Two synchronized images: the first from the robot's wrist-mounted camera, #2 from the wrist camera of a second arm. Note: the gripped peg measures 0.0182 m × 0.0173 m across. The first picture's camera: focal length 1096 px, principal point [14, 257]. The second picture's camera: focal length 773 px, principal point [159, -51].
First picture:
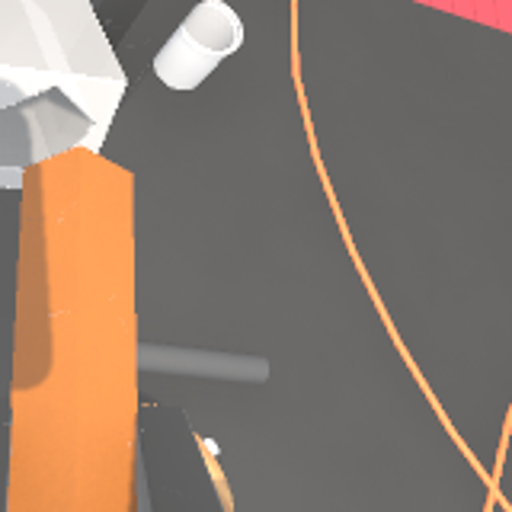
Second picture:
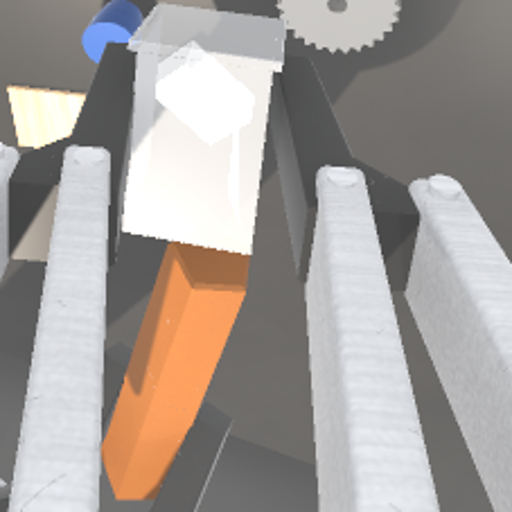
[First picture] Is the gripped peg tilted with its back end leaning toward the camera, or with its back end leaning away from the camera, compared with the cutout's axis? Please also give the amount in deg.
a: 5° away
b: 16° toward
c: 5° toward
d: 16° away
a

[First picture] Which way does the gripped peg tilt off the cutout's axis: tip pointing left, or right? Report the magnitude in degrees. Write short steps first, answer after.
Tip at [76, 178]
50 mm back along its center line: [72, 447]
If it were straight, that would be at [165, 409]
The difference has a component of 102.3 px left
At about 7.1 px/mm, that's 102.3 / 7.1 = 14.4 mm
Its back end leans asin(14.4 / 50) = 17° that way, so its tip points right
So: Right, 17°

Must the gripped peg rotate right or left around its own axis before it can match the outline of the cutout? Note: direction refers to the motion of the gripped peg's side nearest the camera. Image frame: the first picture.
Right

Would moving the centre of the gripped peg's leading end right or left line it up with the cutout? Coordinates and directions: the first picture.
Left

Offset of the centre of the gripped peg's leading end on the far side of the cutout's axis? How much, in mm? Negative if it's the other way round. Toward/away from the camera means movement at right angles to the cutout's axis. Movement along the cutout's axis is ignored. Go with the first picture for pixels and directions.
3.5
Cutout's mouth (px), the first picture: [39, 134]
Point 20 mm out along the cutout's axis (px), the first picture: [67, 210]
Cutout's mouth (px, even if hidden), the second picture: [194, 210]
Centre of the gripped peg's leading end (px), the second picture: [213, 255]
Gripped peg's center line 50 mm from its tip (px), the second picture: [158, 404]
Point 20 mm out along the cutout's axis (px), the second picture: [185, 298]
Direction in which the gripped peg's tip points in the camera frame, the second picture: [0.23, -0.87, -0.44]
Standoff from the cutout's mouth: 10.0 mm
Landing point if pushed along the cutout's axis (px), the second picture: [218, 211]
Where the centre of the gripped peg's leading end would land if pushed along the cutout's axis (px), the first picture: [62, 142]

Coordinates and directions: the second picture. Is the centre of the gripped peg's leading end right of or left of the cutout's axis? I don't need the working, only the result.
Right

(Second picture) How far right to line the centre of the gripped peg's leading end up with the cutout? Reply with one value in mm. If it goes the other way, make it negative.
-4.8

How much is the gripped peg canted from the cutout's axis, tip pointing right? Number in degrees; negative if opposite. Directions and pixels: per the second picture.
10
